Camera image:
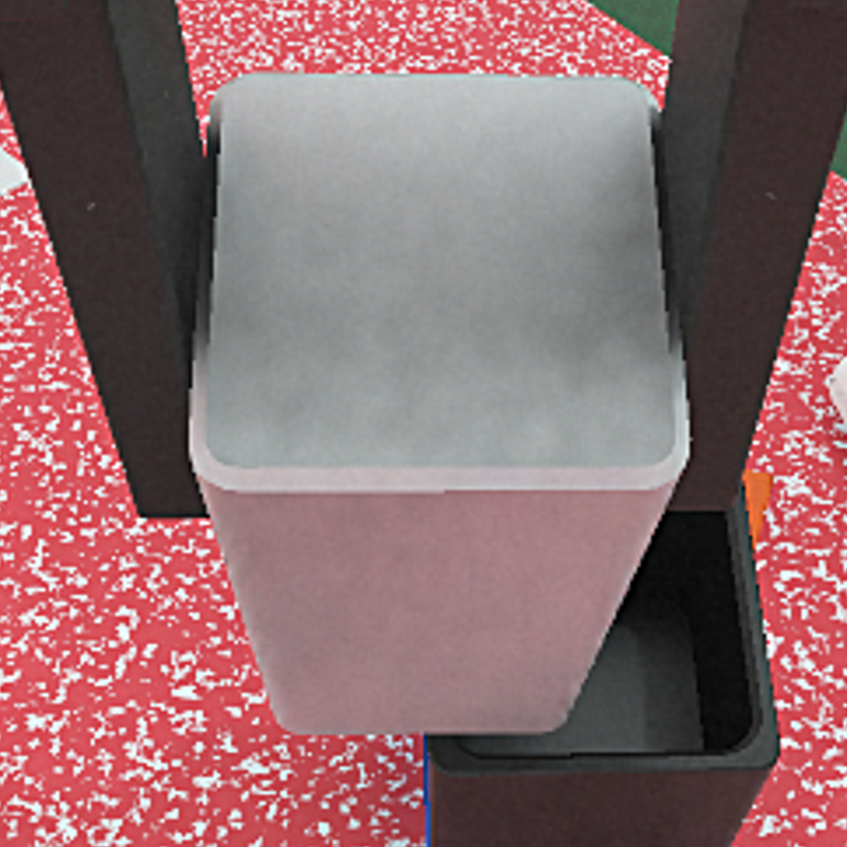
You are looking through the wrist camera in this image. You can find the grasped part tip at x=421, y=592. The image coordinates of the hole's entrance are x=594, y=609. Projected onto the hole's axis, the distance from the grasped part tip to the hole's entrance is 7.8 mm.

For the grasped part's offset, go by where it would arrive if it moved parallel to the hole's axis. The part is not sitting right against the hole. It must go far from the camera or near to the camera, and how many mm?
Far from the camera, by 3.4 mm.
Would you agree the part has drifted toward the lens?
Yes
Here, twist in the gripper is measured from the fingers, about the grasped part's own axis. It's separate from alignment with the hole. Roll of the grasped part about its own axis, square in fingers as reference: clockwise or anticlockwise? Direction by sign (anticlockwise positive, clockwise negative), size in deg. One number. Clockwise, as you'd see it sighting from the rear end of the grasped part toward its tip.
0
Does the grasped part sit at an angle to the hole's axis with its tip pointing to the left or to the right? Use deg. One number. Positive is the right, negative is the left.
-3
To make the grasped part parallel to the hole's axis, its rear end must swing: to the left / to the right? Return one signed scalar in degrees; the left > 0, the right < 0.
3
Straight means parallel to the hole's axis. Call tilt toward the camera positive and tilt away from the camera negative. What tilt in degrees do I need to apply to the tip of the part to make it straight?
+8°
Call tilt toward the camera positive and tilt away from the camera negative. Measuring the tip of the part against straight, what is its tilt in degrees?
-8°
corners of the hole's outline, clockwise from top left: x=445, y=484, x=723, y=479, x=758, y=747, x=451, y=752
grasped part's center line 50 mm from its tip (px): x=430, y=420
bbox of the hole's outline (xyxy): [445, 479, 758, 752]
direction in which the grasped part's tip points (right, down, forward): [-0.04, 0.41, 0.91]
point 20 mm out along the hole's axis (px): x=609, y=533
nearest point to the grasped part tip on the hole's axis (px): x=599, y=581
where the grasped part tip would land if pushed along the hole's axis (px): x=422, y=619
